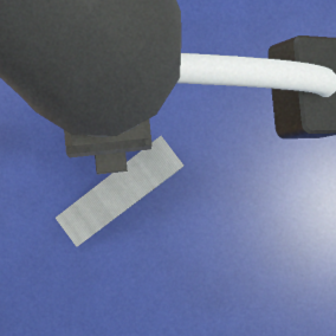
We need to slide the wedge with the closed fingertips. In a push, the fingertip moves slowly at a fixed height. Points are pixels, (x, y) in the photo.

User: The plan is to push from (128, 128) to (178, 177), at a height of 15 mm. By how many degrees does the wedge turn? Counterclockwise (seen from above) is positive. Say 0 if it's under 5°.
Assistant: -42
